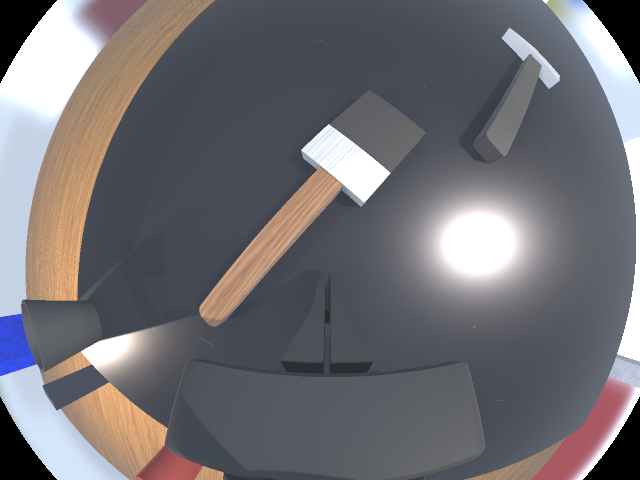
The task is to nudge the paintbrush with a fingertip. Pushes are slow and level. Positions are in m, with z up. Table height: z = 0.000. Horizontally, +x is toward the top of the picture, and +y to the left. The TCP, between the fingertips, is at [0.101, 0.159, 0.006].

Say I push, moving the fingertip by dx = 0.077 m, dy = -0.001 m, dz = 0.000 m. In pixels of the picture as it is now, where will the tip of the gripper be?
[329, 156]

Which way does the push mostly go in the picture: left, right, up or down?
up

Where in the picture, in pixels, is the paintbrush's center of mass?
[327, 182]

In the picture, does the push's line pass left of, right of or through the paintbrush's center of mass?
Through it

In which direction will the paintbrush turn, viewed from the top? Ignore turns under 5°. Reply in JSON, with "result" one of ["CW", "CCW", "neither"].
{"result": "neither"}

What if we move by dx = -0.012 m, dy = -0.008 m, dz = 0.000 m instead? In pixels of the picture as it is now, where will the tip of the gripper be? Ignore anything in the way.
[340, 297]

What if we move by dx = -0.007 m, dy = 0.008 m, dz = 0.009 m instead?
[313, 291]

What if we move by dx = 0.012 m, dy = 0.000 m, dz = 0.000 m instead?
[327, 257]
